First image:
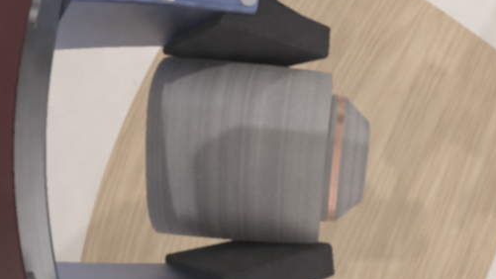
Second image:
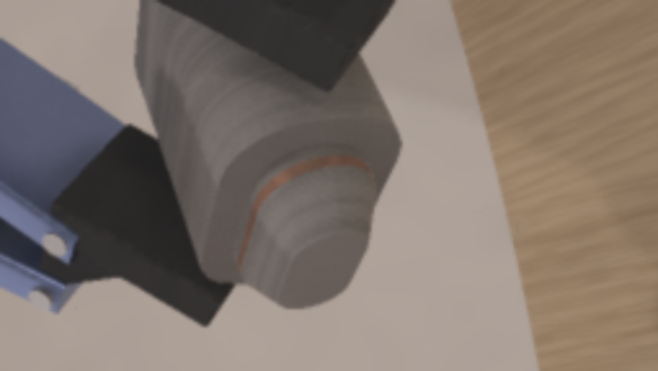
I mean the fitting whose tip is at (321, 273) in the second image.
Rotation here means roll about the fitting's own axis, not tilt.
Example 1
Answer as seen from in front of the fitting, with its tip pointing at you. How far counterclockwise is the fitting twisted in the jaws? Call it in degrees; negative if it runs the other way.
12
